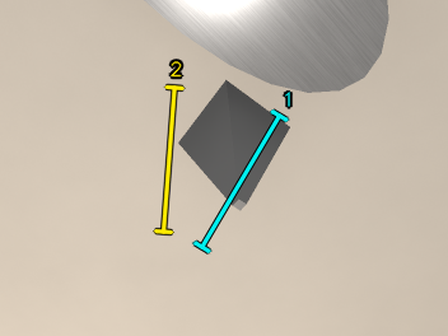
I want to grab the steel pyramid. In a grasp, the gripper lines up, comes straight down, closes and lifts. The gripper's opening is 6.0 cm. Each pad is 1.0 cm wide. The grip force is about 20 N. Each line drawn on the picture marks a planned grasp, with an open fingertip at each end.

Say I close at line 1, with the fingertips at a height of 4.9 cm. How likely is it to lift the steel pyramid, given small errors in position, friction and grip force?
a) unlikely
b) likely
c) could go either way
b
